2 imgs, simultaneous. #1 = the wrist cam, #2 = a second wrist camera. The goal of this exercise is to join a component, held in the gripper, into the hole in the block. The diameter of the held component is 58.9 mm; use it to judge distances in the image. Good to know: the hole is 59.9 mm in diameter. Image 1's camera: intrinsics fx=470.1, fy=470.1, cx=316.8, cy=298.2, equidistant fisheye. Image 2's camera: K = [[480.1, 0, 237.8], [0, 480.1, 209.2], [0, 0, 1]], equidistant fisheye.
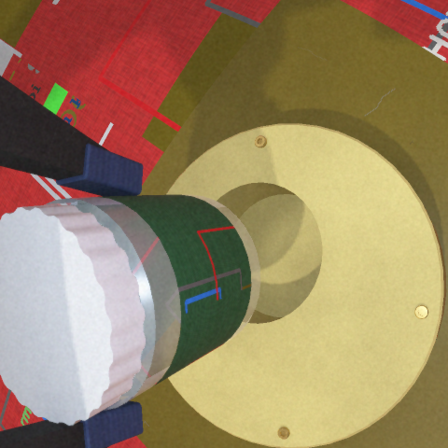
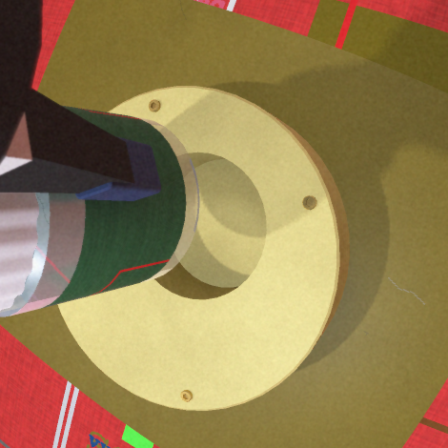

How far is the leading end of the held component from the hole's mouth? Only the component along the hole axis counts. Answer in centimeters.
2.73 cm

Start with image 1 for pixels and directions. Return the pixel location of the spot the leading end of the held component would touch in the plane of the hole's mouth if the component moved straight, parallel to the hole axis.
(226, 272)

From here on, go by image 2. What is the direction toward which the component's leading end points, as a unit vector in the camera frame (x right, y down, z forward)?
[0.48, -0.05, 0.88]

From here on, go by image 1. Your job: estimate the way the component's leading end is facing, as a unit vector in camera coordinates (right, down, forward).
[0.30, -0.20, 0.93]

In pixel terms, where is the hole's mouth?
(254, 252)

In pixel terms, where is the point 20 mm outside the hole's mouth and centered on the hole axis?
(232, 250)

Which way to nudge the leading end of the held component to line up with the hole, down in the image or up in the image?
Up

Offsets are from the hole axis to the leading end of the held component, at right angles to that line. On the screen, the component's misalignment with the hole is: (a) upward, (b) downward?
(b) downward

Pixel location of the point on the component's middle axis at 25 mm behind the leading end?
(153, 283)

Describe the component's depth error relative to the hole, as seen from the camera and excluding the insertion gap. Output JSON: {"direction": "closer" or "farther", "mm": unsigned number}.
{"direction": "farther", "mm": 12.6}

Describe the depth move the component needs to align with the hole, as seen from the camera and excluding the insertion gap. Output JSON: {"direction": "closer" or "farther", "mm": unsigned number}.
{"direction": "closer", "mm": 12.6}

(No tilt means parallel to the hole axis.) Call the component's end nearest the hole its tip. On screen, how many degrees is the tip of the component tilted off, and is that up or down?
9°, up

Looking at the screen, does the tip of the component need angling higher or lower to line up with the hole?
Lower

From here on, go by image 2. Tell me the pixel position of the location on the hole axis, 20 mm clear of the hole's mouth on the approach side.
(172, 228)

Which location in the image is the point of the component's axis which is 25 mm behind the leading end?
(84, 202)

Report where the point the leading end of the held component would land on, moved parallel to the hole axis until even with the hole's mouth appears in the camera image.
(170, 200)

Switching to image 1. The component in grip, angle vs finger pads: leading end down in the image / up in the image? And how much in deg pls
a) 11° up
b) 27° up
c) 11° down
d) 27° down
a

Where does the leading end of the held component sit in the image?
(192, 272)

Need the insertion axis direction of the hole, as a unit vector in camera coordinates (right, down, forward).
[0.30, -0.05, 0.95]

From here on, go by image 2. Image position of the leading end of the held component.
(135, 199)

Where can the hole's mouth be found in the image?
(195, 226)
